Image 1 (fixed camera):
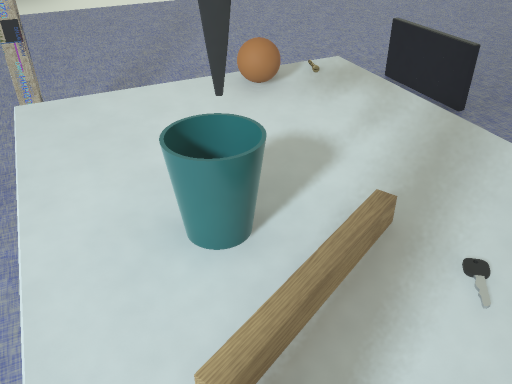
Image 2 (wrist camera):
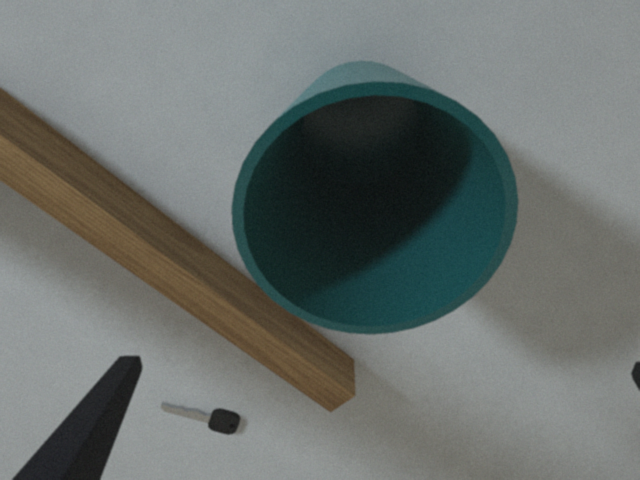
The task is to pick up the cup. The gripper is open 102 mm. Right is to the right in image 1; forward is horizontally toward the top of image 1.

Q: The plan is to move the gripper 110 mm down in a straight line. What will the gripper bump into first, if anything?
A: Nothing
